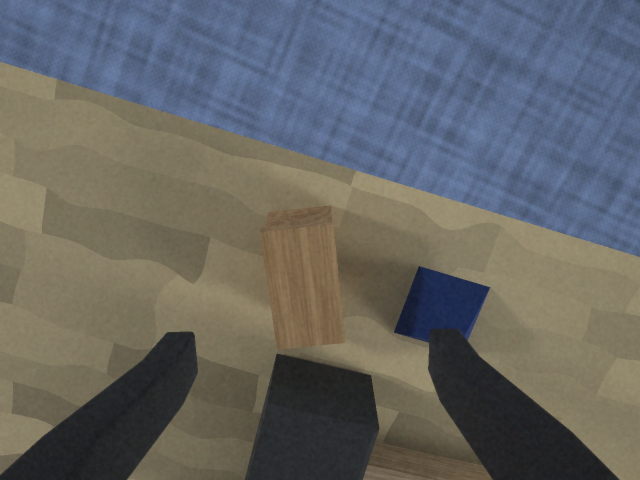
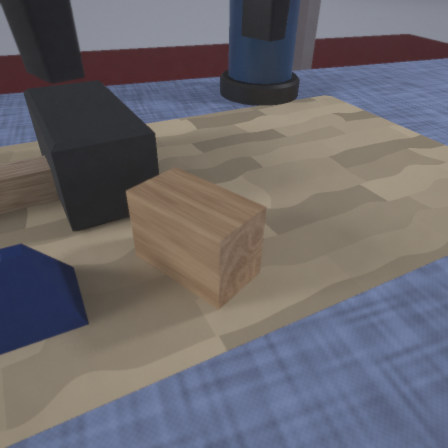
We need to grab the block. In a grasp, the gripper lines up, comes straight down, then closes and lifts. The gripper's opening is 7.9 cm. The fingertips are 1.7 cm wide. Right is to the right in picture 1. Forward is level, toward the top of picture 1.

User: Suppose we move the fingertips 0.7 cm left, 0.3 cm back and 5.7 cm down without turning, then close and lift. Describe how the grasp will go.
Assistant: The fingers miss it, and close on air.
